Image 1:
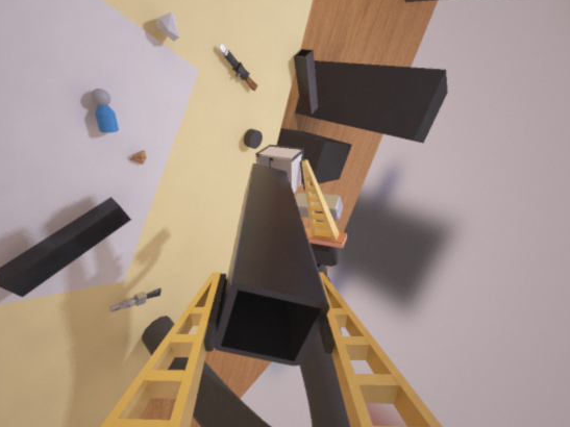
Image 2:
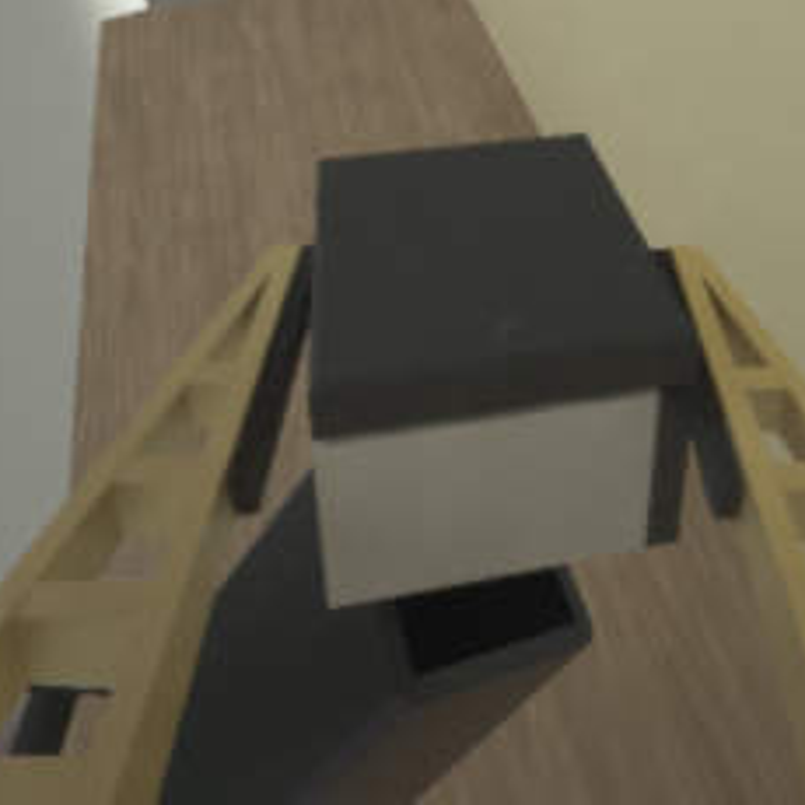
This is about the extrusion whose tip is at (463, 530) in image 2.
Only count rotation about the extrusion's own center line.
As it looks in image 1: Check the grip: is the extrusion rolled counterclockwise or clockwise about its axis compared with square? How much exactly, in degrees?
Clockwise, 16°
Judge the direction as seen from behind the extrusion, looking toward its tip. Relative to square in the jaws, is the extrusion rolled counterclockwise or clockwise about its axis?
Clockwise
